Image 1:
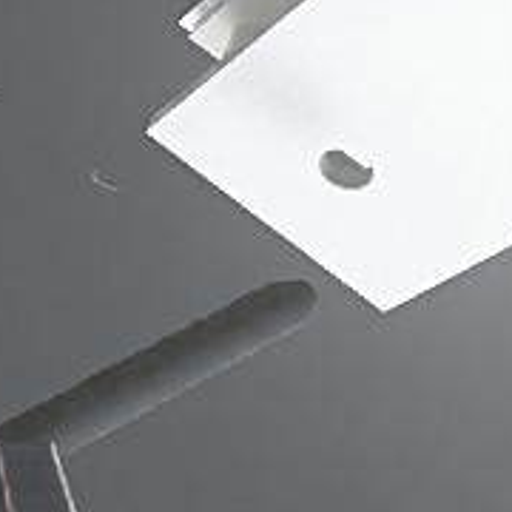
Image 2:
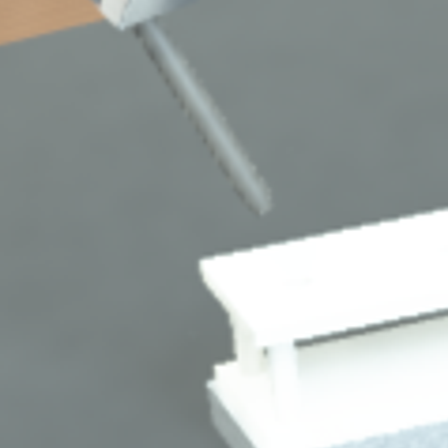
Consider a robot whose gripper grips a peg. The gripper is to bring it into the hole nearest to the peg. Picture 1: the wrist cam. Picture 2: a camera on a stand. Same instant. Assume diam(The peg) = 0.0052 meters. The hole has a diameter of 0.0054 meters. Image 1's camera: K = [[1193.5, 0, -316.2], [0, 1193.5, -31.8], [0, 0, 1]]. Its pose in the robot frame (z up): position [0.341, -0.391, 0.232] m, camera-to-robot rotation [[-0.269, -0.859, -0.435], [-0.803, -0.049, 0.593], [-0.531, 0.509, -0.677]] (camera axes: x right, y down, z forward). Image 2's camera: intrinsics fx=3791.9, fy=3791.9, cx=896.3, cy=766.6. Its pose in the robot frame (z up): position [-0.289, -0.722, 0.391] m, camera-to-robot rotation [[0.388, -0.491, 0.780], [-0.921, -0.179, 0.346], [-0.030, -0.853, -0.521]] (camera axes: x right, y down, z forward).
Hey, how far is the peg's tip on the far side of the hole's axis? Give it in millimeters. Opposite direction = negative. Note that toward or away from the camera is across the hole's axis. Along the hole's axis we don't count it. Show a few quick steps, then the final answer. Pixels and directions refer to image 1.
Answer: Image 1: leading end at (306, 292), hole at (345, 169)
Image 2: leading end at (265, 211), hole at (297, 281)
Let g be the gap along the axis, d the offset away from image 1's camera, and s the offset to the right in image 1
s ≈ -0.7 mm
In image 1 it looks 13.5 mm out along the axis: 0.64 g + 0.77 d = 13.5
In image 2 it looks 12.7 mm out along the axis: 0.92 g - 0.28 d - 0.28 s = 12.7
Solving: g = 15.1 mm, d = 5.0 mm
Answer: 5.0

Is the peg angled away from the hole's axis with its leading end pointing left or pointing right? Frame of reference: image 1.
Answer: right

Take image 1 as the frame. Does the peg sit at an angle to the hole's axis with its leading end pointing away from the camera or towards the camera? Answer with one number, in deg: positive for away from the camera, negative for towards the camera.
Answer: -3
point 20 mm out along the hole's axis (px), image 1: (313, 294)
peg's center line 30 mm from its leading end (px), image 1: (73, 417)
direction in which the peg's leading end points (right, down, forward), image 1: [0.90, -0.35, 0.26]
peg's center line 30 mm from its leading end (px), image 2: (171, 64)
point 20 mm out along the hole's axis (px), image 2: (284, 177)
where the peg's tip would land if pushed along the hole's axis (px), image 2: (275, 290)
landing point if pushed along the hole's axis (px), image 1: (329, 200)

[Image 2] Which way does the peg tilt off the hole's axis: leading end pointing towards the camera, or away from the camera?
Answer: towards

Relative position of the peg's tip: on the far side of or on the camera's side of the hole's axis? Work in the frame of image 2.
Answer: camera's side
